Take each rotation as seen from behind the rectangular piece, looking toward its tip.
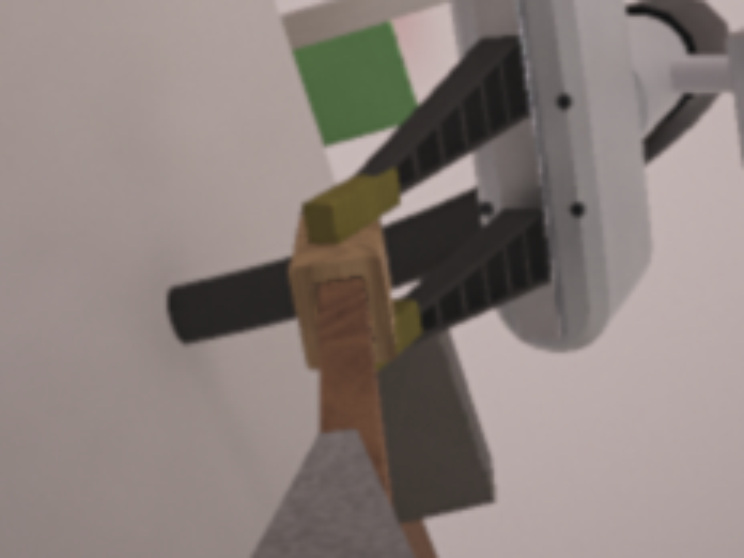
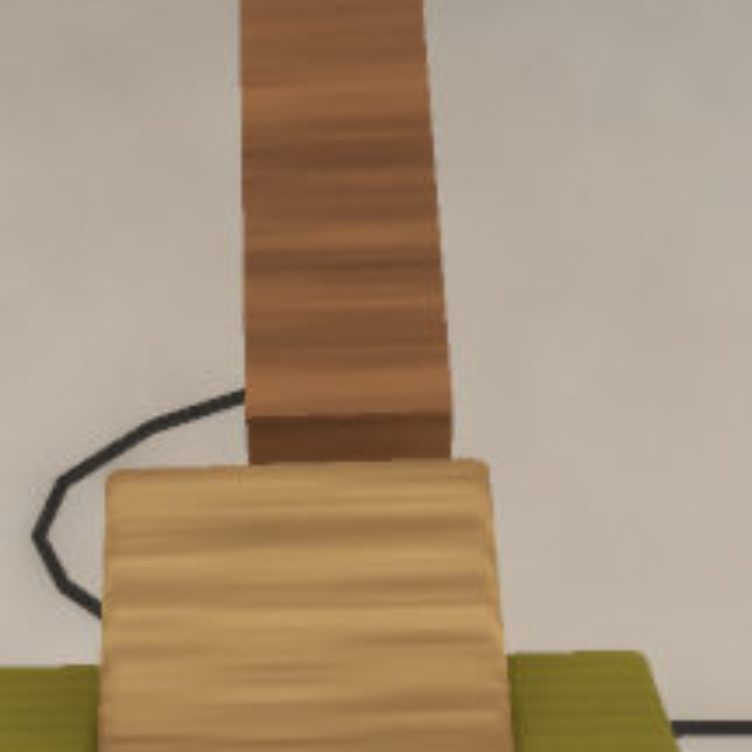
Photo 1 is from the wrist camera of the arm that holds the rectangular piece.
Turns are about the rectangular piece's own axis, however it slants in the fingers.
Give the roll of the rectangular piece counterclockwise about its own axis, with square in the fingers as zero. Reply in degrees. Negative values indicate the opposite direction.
0
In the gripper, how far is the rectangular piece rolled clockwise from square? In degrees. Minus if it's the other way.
0
